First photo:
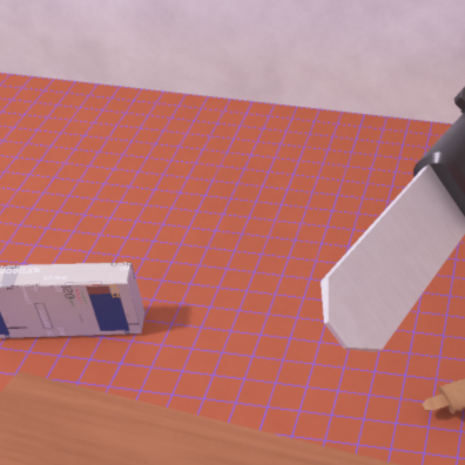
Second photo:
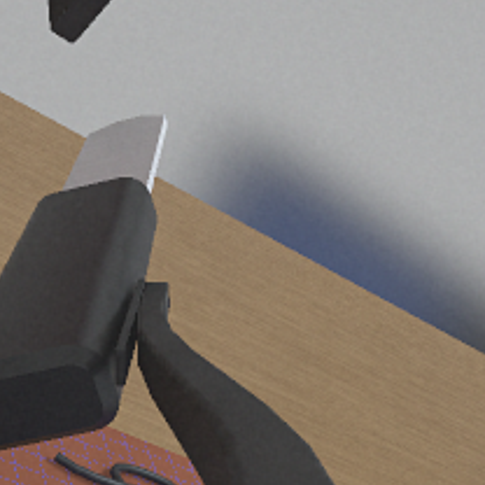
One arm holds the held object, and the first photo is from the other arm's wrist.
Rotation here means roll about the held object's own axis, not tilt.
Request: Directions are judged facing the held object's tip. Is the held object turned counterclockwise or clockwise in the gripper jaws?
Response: Clockwise
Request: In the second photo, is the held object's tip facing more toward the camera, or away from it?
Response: Away
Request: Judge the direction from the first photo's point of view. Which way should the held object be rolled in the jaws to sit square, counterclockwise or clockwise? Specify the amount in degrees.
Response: Counterclockwise, 14.1°
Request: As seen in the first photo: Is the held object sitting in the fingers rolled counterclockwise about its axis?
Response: No
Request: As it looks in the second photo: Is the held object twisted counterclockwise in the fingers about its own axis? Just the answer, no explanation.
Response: Yes
